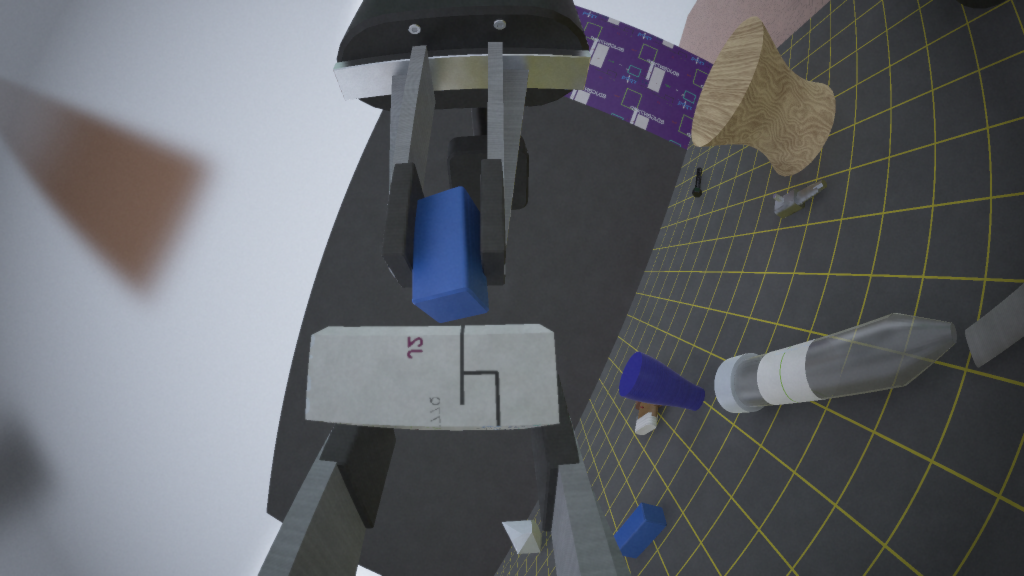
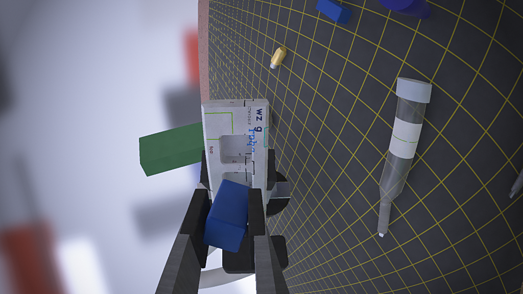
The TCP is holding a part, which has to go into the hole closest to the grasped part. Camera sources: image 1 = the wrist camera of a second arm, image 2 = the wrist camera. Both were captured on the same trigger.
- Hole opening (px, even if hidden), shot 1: (456, 366)

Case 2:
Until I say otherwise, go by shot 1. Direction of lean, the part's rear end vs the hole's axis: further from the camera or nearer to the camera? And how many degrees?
7° further

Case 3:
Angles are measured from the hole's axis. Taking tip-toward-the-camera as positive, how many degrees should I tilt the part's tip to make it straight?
-7 degrees

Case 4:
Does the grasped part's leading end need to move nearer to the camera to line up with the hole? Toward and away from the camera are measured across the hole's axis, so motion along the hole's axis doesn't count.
Yes

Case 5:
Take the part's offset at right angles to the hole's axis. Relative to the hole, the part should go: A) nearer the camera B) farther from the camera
A
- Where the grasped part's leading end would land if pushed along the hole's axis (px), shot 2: (235, 179)
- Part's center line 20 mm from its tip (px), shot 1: (449, 248)
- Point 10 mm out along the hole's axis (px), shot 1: (456, 329)

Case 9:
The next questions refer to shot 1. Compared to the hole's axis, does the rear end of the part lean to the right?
No

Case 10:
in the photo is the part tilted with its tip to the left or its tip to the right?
right
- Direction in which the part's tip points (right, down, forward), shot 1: [0.11, 0.88, -0.46]
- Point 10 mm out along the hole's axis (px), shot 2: (237, 193)
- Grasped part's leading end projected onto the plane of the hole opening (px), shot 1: (451, 369)
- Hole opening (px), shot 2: (238, 184)

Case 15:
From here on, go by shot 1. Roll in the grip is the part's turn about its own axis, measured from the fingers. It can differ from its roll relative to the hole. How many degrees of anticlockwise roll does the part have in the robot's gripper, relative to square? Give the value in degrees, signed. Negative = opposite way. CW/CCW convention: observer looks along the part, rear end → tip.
-19

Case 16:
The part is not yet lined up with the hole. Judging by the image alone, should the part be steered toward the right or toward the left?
Toward the right

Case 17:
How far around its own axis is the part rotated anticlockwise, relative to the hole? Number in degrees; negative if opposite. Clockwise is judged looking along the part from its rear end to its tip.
-18

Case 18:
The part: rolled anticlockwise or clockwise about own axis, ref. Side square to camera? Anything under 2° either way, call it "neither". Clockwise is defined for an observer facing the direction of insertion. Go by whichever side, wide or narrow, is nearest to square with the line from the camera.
Clockwise
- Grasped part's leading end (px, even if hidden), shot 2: (233, 194)
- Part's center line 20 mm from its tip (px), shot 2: (228, 214)
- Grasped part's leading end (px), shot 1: (451, 308)
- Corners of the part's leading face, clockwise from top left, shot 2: (223, 179), (250, 187), (242, 208), (217, 201)

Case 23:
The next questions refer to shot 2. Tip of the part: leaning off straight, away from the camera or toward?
Away

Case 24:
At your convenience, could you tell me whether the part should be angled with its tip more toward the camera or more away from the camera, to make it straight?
Toward
